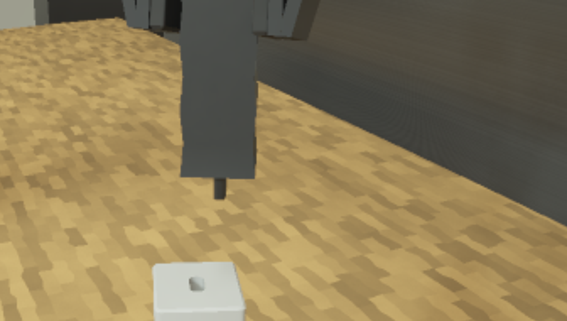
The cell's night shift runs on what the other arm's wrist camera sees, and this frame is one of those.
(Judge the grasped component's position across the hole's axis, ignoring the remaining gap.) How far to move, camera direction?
1.1 mm away from the camera.
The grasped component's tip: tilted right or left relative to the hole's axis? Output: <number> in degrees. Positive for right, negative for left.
0
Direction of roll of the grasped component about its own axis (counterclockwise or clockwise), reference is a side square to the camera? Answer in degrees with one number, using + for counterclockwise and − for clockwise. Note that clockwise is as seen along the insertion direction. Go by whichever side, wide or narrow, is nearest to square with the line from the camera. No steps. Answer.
-4
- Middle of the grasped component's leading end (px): (220, 195)
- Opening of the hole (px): (197, 284)
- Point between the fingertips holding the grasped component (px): (218, 34)
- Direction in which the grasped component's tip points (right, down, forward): [0.00, 0.97, 0.26]
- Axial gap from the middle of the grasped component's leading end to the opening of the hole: 14.7 mm
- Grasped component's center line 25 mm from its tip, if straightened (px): (221, 17)
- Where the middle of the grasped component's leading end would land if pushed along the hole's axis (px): (218, 287)
